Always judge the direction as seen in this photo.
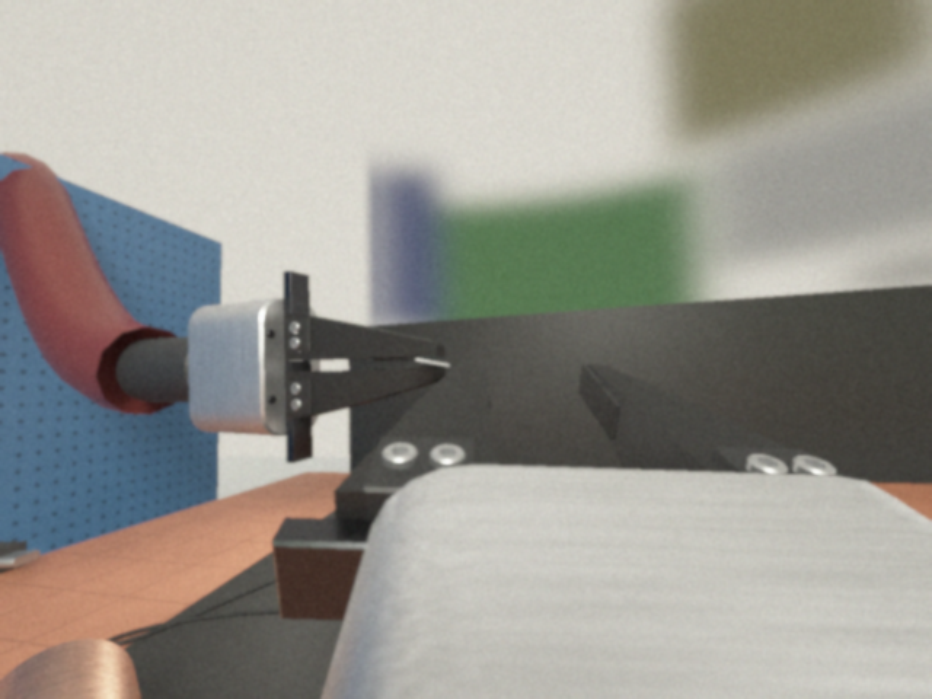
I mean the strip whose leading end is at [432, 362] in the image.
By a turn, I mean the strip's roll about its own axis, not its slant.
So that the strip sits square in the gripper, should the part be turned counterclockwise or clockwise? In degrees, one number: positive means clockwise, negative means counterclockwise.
-12

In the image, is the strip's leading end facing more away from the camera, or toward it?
Toward

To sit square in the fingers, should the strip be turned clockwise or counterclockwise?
Counterclockwise
